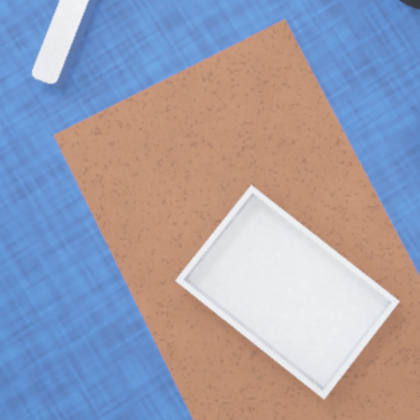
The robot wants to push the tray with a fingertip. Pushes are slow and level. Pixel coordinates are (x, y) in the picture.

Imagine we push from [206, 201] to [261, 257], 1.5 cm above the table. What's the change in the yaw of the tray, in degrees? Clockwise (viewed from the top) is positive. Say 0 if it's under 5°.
0
